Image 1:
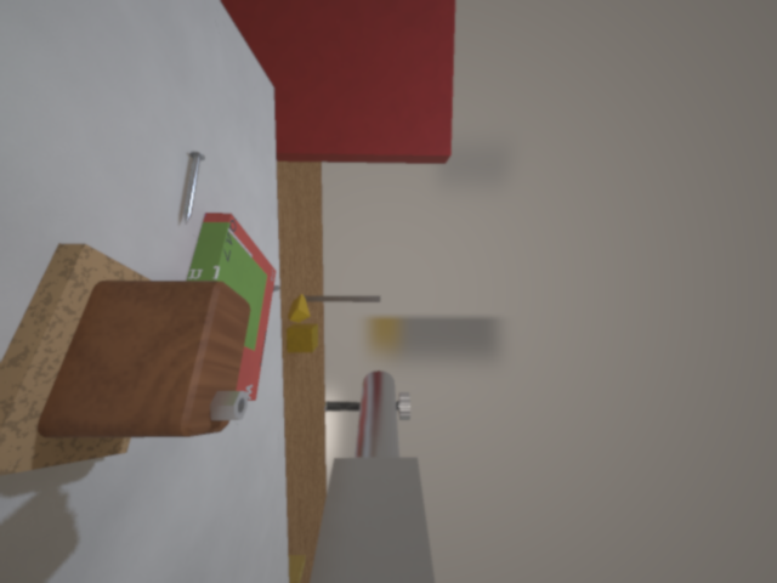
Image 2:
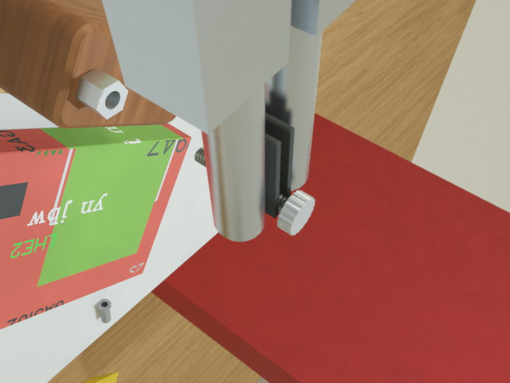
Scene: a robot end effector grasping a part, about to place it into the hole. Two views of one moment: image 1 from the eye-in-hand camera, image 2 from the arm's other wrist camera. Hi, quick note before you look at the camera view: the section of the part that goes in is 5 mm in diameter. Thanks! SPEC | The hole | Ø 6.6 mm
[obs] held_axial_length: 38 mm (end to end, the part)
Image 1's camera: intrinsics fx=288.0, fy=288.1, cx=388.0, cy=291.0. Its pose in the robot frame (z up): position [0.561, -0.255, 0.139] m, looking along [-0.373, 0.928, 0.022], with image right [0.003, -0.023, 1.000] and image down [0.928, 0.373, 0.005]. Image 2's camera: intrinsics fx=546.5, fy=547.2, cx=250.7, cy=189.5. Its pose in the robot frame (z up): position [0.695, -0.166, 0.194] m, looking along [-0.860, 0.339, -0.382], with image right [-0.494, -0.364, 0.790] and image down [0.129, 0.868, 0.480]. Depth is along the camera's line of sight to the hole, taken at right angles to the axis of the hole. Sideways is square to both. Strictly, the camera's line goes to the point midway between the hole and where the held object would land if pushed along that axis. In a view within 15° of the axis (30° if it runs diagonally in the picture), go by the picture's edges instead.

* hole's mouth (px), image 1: (241, 405)
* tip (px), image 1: (325, 406)
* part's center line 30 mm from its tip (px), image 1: (391, 406)
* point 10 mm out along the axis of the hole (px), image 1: (263, 405)
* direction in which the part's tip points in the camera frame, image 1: [-1.00, -0.01, -0.02]
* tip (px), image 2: (198, 153)
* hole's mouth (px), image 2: (112, 100)
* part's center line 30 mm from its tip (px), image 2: (279, 202)
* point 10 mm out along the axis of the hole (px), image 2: (134, 113)
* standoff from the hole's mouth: 38 mm
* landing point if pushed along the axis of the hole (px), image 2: (111, 100)
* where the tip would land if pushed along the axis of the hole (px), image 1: (241, 406)

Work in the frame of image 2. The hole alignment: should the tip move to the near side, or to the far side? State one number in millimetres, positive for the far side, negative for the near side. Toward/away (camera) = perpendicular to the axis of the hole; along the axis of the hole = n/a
0
